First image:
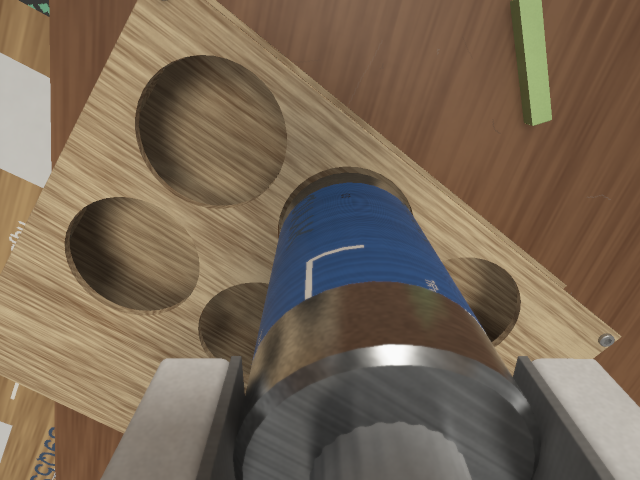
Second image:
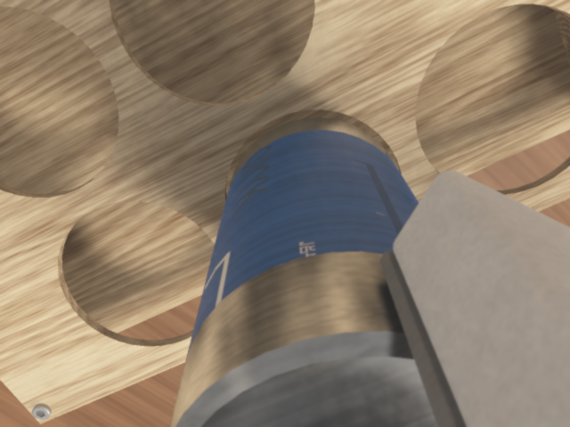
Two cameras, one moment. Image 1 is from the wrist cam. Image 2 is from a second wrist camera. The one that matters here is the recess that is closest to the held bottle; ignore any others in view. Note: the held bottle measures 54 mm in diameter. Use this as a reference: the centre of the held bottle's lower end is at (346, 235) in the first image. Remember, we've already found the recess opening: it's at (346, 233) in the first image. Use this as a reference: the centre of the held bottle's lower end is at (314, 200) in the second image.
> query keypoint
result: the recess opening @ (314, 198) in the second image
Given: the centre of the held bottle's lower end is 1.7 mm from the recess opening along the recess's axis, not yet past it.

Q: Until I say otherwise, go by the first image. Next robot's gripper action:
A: It's lined up and straight, so guide it straight in.
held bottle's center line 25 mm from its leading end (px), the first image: (351, 262)
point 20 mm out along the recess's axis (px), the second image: (317, 223)
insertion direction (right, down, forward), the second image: [0.00, -0.39, 0.92]
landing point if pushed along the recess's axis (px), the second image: (314, 198)
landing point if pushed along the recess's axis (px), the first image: (346, 233)
